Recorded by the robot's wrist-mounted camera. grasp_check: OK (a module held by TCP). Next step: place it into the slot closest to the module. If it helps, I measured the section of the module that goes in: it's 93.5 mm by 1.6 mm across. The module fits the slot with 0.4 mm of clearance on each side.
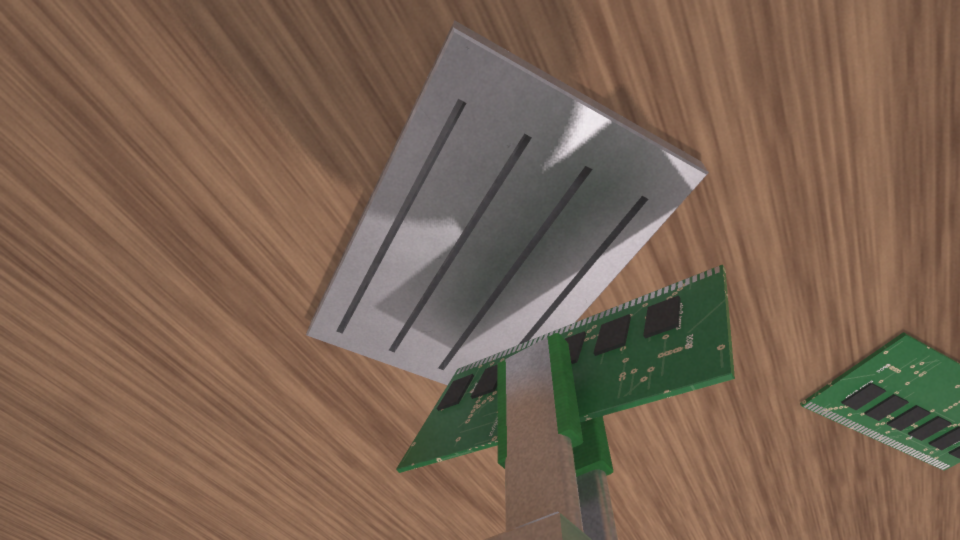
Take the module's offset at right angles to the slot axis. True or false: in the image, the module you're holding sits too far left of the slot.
False

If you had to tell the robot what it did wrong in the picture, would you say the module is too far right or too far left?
I'd say it's too far right.

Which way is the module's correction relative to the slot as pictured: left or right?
Left

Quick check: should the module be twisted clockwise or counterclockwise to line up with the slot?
counterclockwise

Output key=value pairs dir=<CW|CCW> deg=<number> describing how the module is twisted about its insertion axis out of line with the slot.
dir=CW deg=23.9

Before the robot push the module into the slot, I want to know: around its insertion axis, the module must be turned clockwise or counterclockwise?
Counterclockwise

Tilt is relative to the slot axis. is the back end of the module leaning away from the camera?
no

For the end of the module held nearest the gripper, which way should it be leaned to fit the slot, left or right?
right

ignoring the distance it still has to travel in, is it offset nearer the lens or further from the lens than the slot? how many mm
nearer the lens, 4.4 mm

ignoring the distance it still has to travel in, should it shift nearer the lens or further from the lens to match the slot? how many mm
further from the lens, 4.4 mm

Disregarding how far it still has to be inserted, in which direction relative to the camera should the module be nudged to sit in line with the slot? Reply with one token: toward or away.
away
